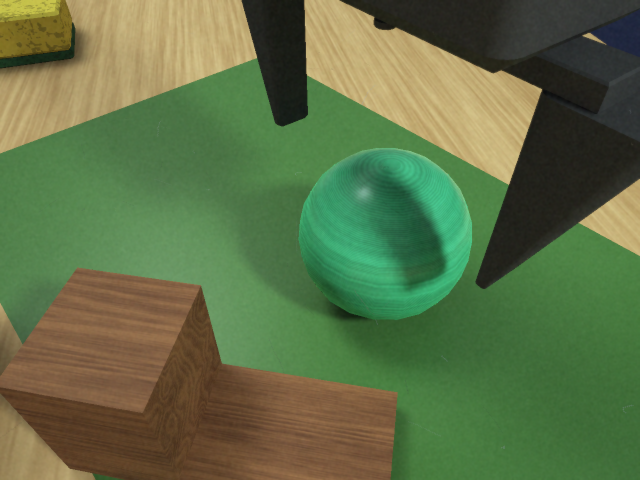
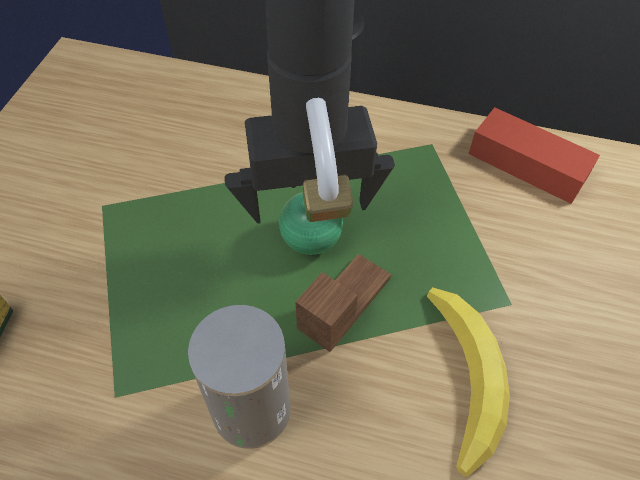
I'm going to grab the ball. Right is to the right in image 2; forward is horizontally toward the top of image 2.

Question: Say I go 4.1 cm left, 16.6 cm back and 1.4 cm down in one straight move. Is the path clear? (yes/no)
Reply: no
